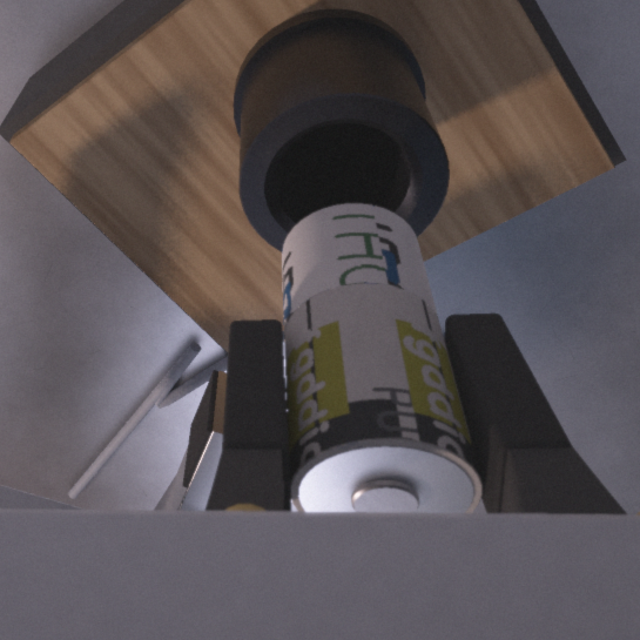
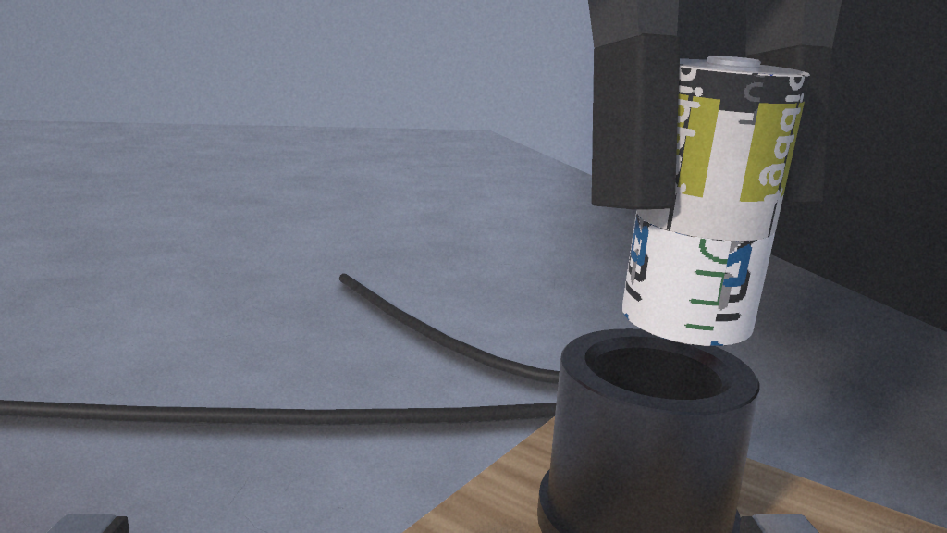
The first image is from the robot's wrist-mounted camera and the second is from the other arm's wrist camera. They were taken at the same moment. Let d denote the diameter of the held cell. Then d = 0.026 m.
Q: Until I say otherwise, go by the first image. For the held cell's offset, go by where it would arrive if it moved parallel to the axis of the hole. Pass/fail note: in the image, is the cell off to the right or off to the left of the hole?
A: Off to the left

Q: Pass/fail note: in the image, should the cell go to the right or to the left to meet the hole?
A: To the right

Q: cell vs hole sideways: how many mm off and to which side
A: 1 mm, left

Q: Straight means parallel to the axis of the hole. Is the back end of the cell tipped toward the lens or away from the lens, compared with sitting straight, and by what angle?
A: Away from the lens, 3°

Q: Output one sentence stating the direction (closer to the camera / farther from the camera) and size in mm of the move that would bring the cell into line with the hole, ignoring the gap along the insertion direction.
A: Move it 7 mm closer to the camera.

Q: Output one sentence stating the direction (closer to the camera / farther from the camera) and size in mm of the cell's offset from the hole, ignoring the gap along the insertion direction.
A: The cell is 7 mm farther from the camera.
